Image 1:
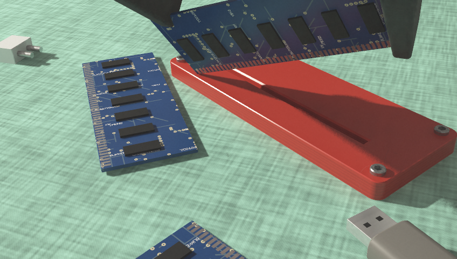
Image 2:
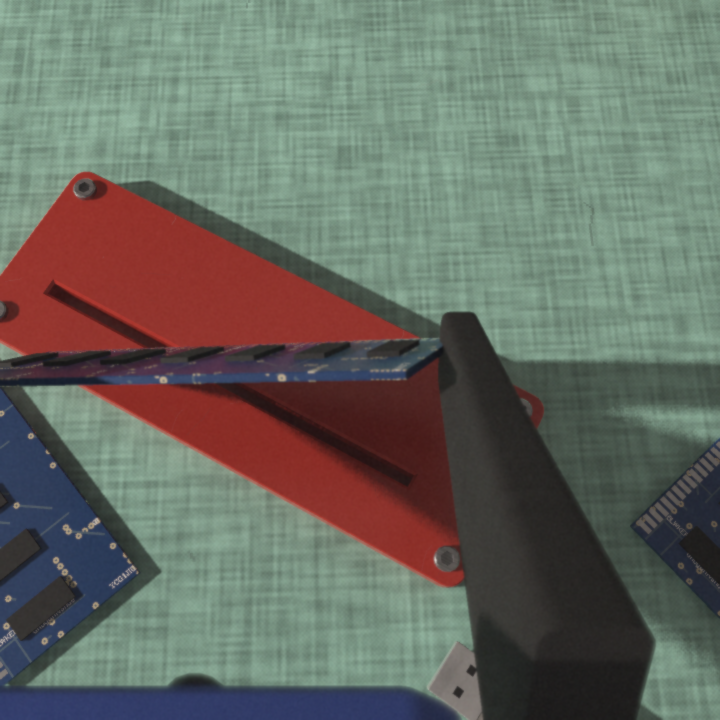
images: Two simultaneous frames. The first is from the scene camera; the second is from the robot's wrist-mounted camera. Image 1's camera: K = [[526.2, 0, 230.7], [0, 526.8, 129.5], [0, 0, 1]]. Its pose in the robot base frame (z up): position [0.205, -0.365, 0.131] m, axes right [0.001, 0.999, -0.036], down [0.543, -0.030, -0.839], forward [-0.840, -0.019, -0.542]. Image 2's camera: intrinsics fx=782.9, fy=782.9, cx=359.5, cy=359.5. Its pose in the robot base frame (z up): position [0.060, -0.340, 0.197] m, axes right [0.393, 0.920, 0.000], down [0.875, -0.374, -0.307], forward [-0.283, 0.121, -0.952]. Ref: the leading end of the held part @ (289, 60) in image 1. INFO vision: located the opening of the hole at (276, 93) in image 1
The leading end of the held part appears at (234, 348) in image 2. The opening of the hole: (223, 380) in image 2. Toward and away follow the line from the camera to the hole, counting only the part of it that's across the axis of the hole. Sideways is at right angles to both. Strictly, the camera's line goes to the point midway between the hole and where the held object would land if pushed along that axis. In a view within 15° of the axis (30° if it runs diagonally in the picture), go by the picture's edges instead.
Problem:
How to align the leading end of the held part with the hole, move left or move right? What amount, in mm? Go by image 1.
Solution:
5.5 mm left

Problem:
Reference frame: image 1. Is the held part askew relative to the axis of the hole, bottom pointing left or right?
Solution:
right

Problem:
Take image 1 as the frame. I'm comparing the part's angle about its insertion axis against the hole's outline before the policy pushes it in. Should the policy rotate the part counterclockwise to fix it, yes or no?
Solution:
No.

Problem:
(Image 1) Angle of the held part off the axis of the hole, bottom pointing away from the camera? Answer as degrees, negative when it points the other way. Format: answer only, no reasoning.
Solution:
21

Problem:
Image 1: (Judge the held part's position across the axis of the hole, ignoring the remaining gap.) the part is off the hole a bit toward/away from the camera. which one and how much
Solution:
away, 0.9 mm

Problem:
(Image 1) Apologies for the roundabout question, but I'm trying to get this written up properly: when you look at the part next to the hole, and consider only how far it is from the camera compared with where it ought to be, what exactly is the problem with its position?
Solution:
It's too far from the camera

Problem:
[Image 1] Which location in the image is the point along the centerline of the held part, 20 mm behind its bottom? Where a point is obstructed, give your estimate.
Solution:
(269, 29)

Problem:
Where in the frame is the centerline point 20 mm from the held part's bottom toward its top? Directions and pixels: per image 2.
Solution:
(187, 363)

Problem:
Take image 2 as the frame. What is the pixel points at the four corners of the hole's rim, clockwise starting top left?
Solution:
(58, 284), (409, 472), (403, 483), (50, 294)

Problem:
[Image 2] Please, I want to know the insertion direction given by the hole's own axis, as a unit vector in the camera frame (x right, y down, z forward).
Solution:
[0.00, 0.31, 0.95]

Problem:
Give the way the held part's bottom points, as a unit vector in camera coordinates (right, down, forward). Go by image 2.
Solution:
[0.32, -0.16, 0.94]

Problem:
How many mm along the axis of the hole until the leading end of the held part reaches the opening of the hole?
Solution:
16.1 mm

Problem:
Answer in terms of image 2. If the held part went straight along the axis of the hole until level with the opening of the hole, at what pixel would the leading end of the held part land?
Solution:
(244, 369)

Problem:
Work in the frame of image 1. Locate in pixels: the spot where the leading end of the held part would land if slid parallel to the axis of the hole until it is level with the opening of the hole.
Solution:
(288, 92)
